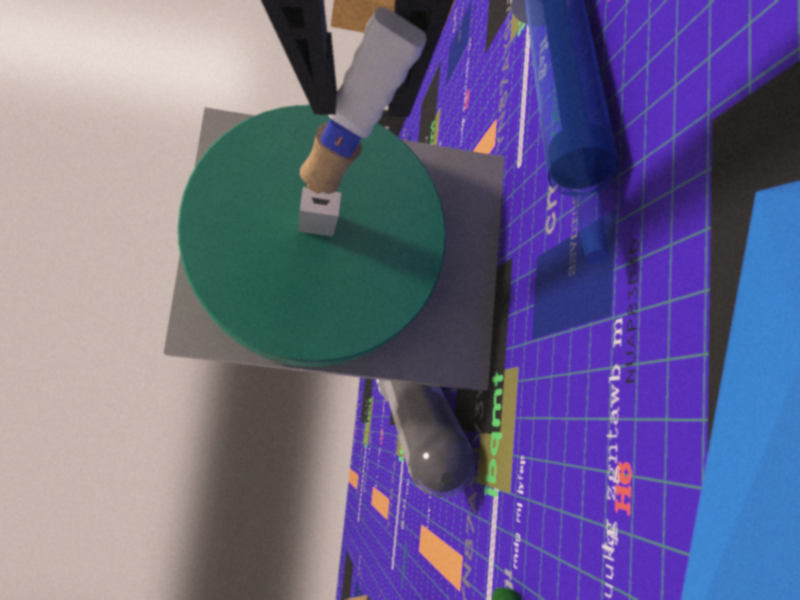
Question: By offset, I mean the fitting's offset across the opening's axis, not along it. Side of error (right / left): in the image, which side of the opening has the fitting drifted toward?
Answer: Left

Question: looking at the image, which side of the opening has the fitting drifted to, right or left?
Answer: left

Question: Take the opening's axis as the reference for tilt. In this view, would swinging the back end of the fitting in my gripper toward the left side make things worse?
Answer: No

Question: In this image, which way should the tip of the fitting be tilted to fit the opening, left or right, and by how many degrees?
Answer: Right, 7 degrees

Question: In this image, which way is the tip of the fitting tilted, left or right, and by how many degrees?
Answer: Left, 7 degrees

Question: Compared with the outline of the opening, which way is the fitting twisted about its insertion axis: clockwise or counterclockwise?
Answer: It's twisted clockwise.

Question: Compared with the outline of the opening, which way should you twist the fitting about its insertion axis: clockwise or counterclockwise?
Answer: Twist it counterclockwise.
